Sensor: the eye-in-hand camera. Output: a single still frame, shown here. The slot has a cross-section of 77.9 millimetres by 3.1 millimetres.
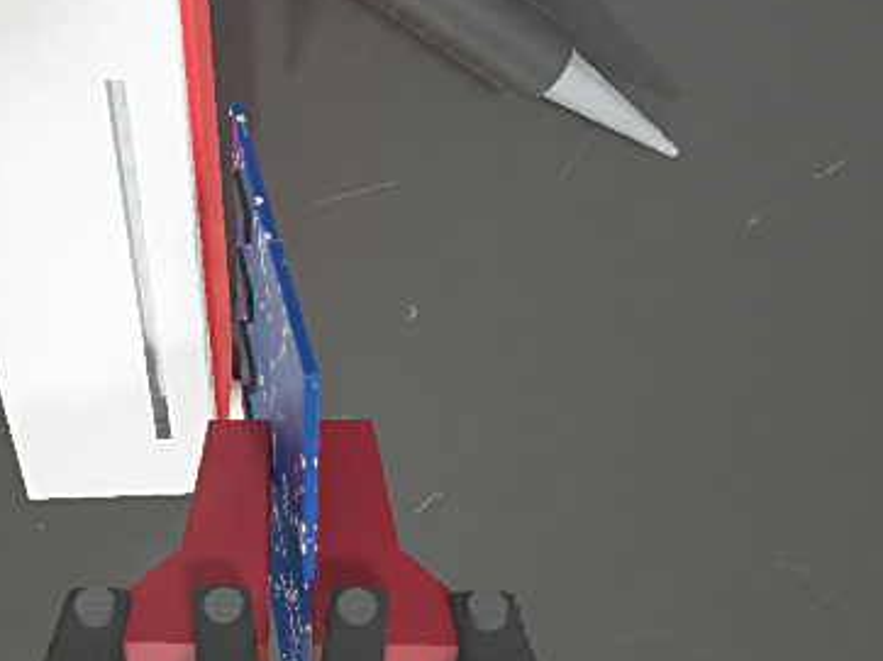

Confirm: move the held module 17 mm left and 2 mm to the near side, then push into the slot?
Not yet. Tilt the held module's tail end 8° left and 3° to the far side, pivoting on its leading end. Then make that move, and slide it straight in.
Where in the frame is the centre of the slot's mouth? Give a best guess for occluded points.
[142, 284]
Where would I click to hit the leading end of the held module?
[242, 305]
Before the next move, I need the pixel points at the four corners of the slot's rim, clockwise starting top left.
[104, 81], [125, 80], [172, 437], [156, 438]
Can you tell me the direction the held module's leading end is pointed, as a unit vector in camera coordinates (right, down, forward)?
[-0.15, -0.60, 0.79]
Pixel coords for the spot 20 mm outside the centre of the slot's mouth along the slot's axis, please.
[133, 365]
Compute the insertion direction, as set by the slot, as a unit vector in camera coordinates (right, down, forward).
[-0.02, -0.64, 0.77]
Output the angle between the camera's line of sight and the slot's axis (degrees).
40°
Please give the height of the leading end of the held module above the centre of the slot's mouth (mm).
2 mm
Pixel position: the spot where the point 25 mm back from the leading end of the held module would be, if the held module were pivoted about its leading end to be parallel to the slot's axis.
[242, 411]
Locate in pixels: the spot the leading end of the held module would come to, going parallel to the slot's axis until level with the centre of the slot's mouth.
[242, 297]
